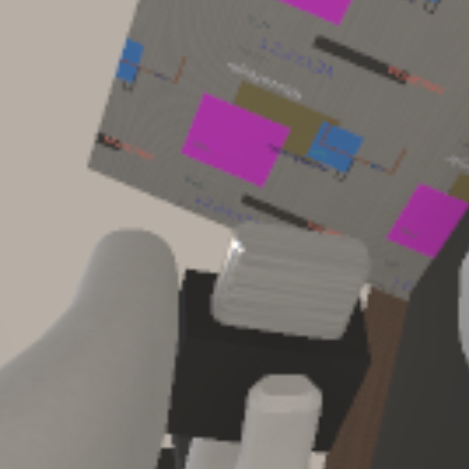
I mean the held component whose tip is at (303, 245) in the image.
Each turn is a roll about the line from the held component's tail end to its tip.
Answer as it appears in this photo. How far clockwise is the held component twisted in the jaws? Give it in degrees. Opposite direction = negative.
6
